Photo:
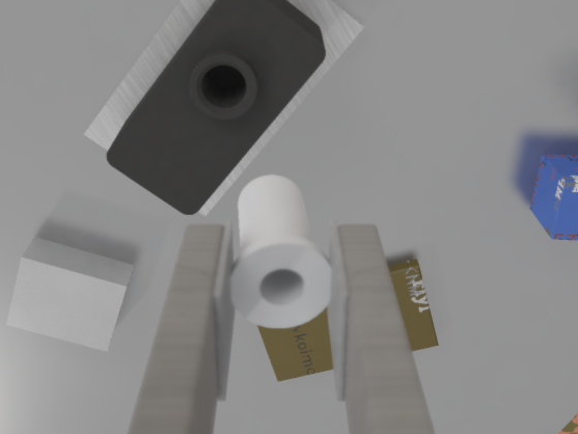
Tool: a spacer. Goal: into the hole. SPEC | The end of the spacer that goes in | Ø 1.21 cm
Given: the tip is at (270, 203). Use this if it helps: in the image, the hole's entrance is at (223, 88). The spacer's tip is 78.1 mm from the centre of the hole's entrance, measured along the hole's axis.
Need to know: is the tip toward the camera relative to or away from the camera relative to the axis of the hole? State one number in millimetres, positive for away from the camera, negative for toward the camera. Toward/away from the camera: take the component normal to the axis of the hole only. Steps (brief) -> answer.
Tip at (270, 203), hole at (223, 88)
Gap along the axis ≈ 78.1 mm
Pushed straight in, it lands at (274, 80)
Its miss has a component of 15.3 px toward the camera
Scale that way ≈ 3.31 px/mm
Offset = 15.3 / 3.31 = 4.6 mm
=> -4.6
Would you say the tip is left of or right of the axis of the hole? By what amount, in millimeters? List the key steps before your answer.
Tip at (270, 203), hole at (223, 88)
Gap along the axis ≈ 78.1 mm
Pushed straight in, it lands at (274, 80)
Its miss has a component of 49.2 px right
Scale that way ≈ 3.45 px/mm
Offset = 49.2 / 3.45 = 14.3 mm
=> right, 14.3 mm
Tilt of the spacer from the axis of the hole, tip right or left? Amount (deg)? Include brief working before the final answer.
Tip at (270, 203)
20 mm back along its center line: (279, 267)
If it were straight, that would be at (268, 260)
The difference has a component of 11.7 px right
At about 6.24 px/mm, that's 11.7 / 6.24 = 1.9 mm
Its rear end leans asin(1.9 / 20) = 5° that way, so its tip points left
=> left, 5°
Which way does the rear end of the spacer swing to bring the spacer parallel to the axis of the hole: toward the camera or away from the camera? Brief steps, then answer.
Tip at (270, 203)
20 mm back along its center line: (279, 267)
If it were straight, that would be at (268, 260)
The difference has a component of 6.1 px away from the camera
At about 5.38 px/mm, that's 6.1 / 5.38 = 1.1 mm
Its rear end leans asin(1.1 / 20) = 3° that way, so its tip points toward the camera
=> toward
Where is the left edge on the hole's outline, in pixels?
(201, 84)
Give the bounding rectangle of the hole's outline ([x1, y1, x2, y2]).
[201, 66, 246, 109]
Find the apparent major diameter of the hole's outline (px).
45 px
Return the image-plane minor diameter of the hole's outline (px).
43 px
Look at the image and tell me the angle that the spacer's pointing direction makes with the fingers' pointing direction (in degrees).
8°
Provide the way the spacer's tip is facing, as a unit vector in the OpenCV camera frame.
[-0.08, -0.46, 0.88]
